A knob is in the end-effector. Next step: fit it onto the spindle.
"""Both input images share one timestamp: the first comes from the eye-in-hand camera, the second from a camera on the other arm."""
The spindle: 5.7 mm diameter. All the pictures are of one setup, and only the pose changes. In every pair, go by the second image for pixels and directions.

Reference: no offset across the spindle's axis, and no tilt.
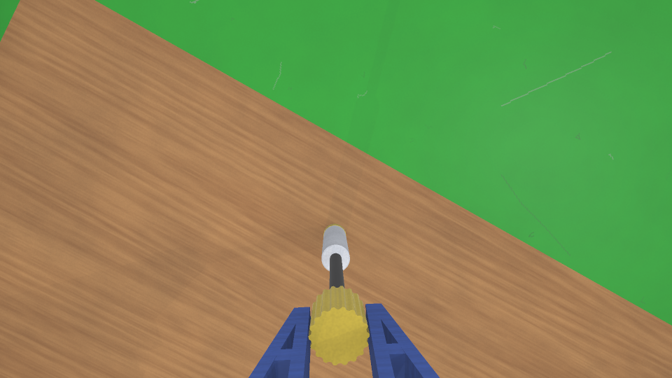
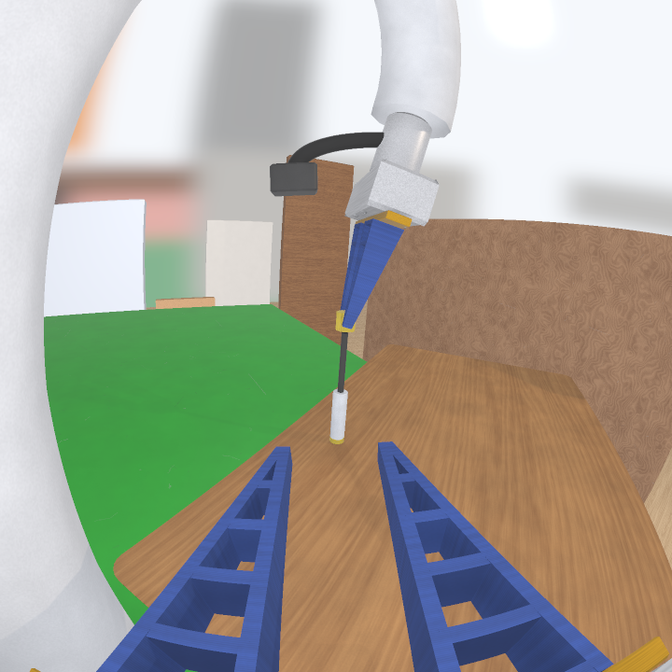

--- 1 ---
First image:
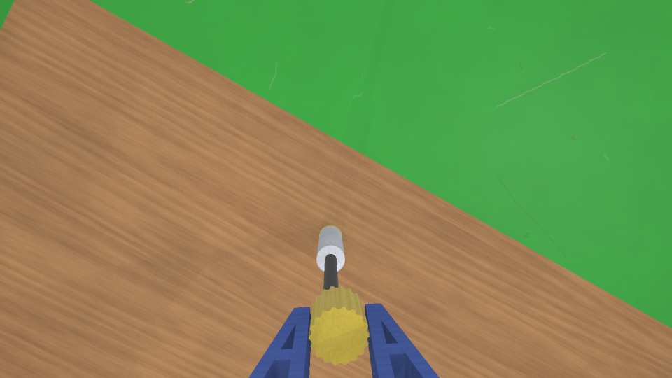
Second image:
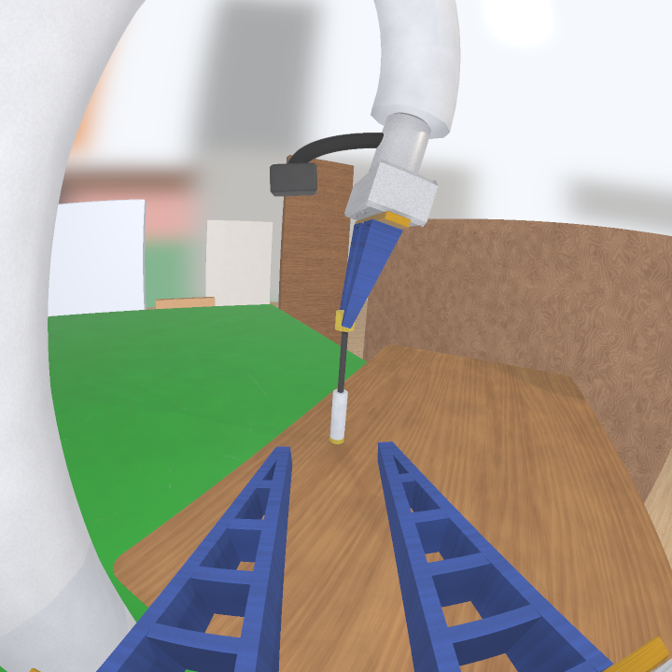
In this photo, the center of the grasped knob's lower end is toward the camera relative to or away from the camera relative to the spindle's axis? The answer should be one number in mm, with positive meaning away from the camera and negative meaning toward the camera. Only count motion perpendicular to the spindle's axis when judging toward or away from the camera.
1.9

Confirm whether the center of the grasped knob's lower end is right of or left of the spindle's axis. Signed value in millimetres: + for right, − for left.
-0.5

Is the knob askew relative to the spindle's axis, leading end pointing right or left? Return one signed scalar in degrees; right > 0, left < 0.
0
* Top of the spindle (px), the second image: x=344, y=332
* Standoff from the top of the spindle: 2.4 mm

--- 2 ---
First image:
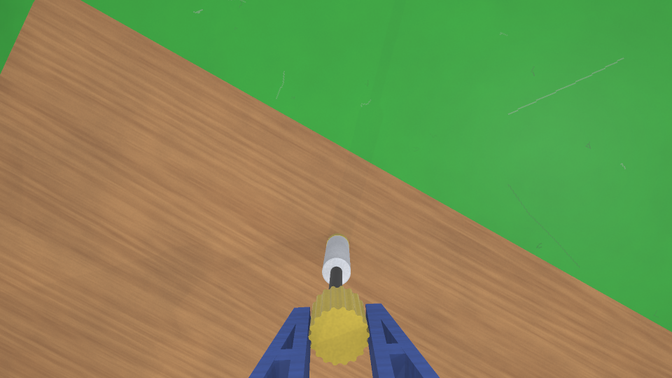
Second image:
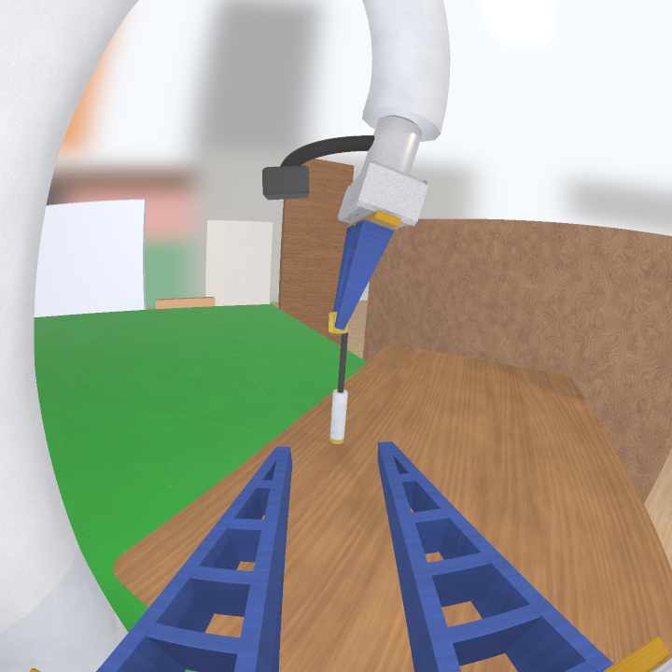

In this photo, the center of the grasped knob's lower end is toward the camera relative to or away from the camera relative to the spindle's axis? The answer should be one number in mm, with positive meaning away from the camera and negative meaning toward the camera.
0.7

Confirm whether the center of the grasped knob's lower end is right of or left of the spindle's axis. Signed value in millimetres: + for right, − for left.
-6.1

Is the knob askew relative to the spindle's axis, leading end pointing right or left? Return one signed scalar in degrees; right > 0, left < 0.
0
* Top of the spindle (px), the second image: x=344, y=332
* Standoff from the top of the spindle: 0.4 mm
